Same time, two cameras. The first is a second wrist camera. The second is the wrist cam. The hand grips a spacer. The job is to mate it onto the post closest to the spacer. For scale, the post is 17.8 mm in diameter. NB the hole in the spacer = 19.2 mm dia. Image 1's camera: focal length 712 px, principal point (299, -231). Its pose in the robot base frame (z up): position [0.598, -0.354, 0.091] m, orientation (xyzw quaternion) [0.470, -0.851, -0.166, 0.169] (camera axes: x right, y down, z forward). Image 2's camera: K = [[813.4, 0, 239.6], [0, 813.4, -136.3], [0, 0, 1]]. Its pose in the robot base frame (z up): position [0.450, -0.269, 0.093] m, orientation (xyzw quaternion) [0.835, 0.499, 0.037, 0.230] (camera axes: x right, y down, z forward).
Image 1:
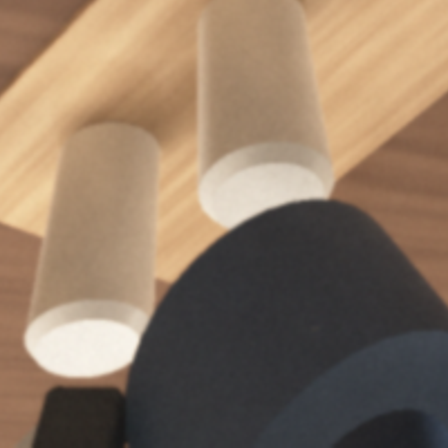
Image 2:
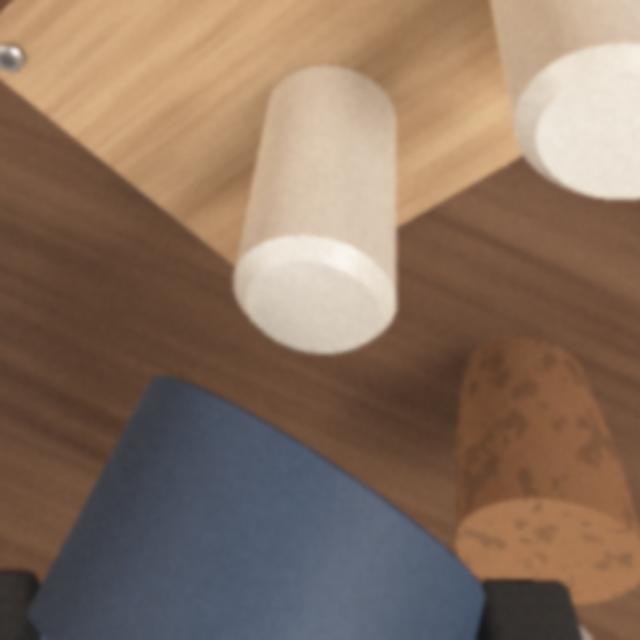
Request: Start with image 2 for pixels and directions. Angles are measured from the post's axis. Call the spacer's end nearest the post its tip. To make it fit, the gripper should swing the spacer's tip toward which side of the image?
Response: Left

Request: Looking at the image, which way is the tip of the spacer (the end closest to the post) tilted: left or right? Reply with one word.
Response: right

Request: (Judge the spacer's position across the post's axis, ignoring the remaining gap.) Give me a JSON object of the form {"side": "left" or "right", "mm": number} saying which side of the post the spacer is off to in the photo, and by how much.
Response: {"side": "right", "mm": 1}

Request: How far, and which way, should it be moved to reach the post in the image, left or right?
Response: 1 mm left

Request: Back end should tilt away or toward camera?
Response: toward

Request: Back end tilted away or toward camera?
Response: away
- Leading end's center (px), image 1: (274, 345)
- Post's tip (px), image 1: (268, 200)
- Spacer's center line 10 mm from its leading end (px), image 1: (317, 430)
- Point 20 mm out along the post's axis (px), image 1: (286, 388)
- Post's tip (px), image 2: (312, 308)
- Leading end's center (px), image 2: (305, 480)
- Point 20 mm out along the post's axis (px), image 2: (291, 519)
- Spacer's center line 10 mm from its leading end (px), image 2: (253, 613)
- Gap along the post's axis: 16 mm
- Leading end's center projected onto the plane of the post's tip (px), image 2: (320, 314)
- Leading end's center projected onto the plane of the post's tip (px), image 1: (261, 197)

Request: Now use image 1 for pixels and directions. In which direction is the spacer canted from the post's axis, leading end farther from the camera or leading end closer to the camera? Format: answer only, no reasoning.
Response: Farther

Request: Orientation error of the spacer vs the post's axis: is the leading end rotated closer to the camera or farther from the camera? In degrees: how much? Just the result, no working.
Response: Farther, 19°
